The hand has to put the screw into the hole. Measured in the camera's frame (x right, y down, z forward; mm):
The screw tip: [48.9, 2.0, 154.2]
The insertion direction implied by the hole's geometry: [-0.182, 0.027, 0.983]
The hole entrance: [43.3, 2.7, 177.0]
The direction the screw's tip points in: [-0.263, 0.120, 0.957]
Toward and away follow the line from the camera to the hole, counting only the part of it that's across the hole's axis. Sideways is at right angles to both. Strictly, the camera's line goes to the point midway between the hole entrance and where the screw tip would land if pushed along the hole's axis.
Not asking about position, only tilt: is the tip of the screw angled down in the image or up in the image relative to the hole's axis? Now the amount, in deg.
down, 5°
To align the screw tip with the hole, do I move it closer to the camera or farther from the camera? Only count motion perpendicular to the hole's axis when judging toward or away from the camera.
closer
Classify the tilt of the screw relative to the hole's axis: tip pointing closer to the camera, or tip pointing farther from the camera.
closer
